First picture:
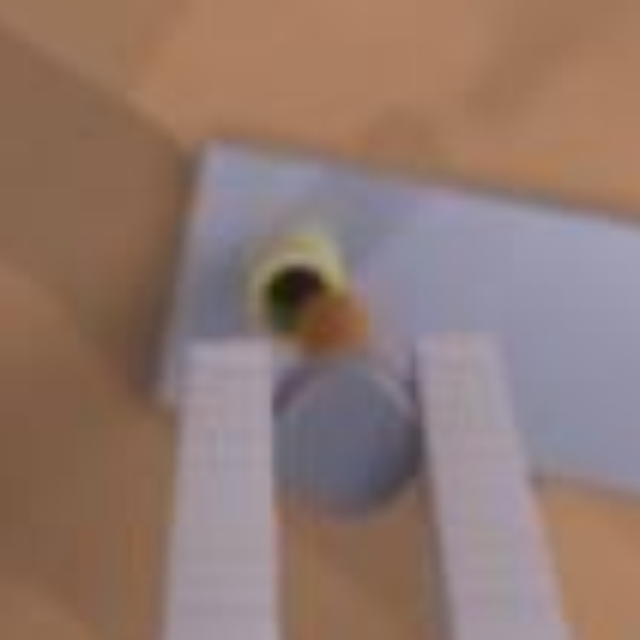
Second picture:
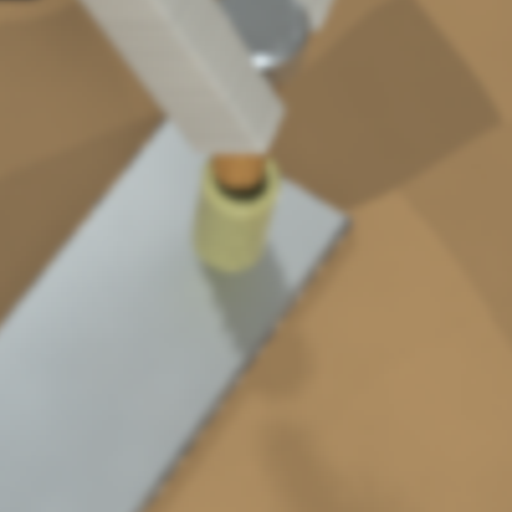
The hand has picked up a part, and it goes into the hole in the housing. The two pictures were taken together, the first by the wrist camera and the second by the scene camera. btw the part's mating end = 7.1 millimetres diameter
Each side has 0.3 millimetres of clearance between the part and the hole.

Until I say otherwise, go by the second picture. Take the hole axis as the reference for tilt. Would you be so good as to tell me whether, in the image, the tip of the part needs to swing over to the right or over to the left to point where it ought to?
It needs to swing 2° over to the left.

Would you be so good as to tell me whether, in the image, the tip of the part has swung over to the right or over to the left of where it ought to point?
It has swung 2° over to the right.

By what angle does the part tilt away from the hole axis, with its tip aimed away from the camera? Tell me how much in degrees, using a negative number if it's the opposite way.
-2

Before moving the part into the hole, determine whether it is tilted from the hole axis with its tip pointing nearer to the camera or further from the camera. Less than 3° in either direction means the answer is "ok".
ok

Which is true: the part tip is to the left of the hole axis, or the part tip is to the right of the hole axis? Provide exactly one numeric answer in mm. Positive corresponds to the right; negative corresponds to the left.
-0.8

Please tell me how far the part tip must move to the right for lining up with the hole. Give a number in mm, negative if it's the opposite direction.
0.8

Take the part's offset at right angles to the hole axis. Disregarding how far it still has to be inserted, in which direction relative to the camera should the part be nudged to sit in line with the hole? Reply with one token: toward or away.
away

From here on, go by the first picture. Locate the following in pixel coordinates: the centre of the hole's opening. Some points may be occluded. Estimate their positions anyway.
(297, 301)

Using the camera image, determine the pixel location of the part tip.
(333, 322)

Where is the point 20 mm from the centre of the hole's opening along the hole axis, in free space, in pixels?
(303, 355)

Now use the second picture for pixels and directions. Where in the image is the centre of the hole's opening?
(241, 178)

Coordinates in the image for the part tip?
(238, 166)

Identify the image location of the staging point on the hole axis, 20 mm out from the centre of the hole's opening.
(259, 97)

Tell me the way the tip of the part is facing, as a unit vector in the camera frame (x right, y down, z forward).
[0.00, 0.64, 0.77]

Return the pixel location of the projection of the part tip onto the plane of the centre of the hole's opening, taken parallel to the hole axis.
(231, 198)

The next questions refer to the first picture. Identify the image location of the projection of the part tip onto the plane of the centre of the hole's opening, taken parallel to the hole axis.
(330, 302)
